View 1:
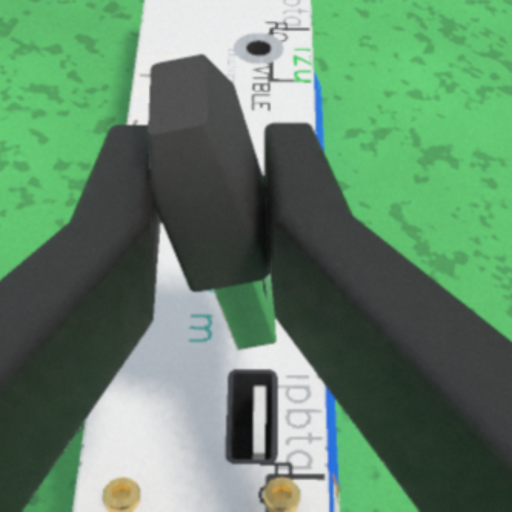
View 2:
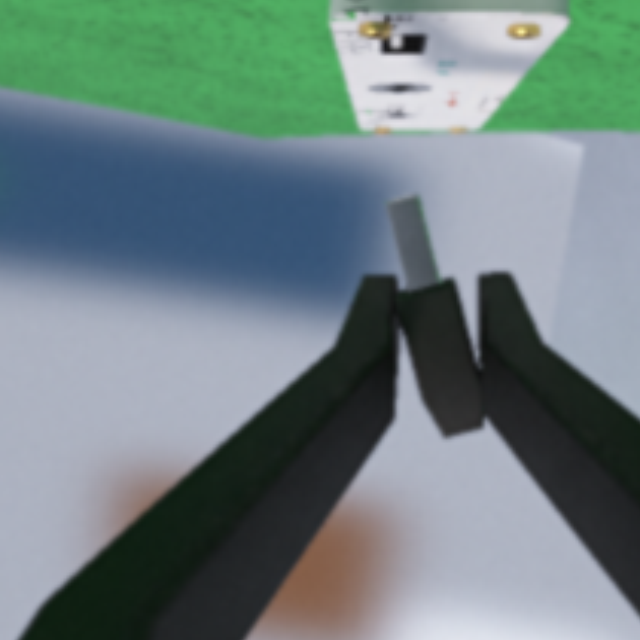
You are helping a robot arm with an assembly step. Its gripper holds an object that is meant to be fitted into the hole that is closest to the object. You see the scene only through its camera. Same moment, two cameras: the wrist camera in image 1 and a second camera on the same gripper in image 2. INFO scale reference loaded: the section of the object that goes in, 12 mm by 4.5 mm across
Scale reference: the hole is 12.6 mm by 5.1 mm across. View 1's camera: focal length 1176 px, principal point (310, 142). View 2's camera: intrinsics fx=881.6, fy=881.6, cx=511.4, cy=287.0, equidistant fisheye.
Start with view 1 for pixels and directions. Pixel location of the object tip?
(254, 305)
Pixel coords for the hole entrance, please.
(252, 415)
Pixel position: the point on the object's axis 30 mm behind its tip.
(183, 107)
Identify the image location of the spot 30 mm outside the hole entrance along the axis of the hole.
(255, 250)
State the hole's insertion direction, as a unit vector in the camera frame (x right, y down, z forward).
[-0.05, 0.74, 0.68]
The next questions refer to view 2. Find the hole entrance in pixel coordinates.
(402, 44)
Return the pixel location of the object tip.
(403, 199)
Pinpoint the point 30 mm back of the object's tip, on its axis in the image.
(459, 413)
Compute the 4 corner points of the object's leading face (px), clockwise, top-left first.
(384, 202), (418, 193), (420, 196), (389, 204)
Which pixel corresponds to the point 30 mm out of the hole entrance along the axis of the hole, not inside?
(404, 265)
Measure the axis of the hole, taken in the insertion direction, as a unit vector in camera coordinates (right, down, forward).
[-0.01, -1.00, -0.06]
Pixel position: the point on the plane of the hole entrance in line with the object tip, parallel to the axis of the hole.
(402, 44)
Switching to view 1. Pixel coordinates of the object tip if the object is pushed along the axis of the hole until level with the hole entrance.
(252, 414)
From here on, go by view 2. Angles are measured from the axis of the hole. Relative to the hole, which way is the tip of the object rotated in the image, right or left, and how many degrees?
Left, 14 degrees
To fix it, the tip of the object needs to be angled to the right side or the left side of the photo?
It needs to be angled to the right side.
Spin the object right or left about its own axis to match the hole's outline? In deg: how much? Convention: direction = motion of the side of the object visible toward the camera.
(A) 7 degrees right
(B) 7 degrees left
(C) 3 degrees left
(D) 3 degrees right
D
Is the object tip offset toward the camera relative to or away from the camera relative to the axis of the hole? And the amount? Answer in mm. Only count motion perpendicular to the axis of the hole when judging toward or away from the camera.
0.0 mm
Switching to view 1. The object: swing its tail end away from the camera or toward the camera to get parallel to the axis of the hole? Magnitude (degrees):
Away, 1 degree
